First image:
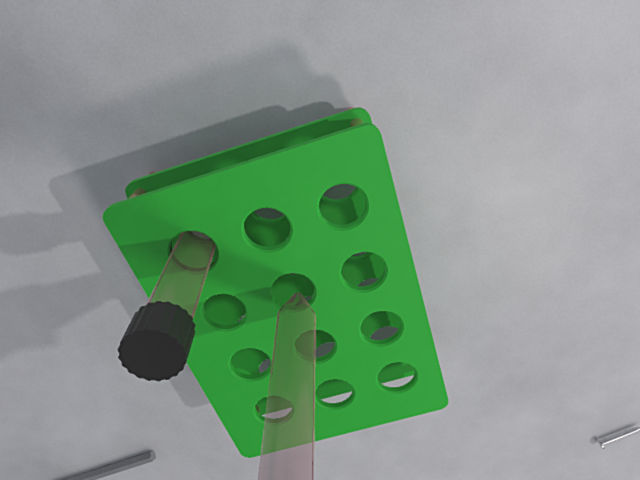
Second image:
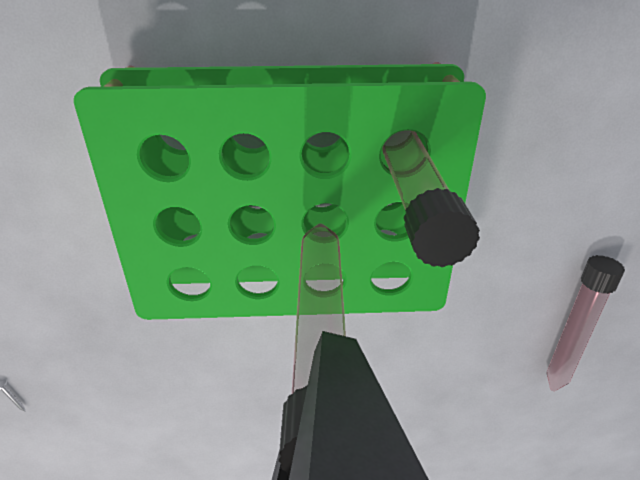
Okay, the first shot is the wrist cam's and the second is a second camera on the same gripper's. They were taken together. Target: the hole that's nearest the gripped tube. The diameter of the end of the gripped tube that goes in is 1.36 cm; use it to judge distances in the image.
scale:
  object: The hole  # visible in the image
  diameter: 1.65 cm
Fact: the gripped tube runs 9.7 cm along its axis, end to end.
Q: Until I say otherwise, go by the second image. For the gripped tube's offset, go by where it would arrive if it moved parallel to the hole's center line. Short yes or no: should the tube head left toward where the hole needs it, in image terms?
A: No
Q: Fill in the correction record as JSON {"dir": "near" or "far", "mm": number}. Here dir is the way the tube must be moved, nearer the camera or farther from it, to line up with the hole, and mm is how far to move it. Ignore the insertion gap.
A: {"dir": "near", "mm": 1.3}
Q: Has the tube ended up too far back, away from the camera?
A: Yes
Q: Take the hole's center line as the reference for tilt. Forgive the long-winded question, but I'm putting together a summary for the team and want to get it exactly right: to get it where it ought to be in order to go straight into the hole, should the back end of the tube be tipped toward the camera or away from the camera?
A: Away
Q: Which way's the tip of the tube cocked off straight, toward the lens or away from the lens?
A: Away
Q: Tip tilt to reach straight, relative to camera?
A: 4° toward the camera.
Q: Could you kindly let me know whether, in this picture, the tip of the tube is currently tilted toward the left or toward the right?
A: The tip is tilted toward the right.
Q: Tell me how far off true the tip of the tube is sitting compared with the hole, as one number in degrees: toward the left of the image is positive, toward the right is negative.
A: -2°
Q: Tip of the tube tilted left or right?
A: Right
